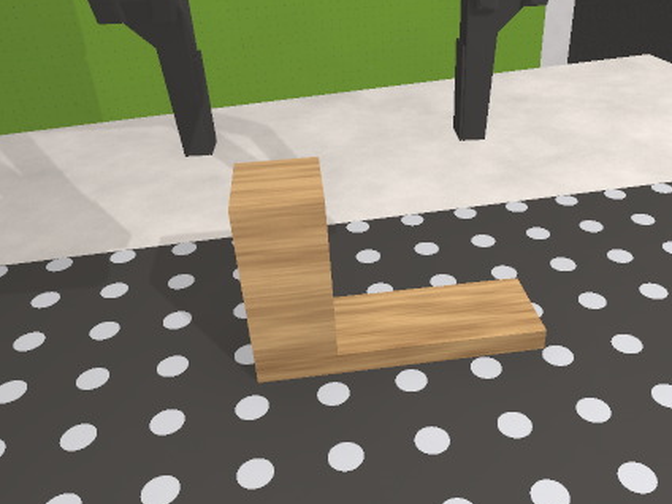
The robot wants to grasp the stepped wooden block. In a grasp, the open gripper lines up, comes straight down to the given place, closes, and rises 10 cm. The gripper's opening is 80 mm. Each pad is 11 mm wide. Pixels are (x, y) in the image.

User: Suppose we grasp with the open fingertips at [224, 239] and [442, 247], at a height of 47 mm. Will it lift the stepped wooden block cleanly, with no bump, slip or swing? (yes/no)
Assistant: yes
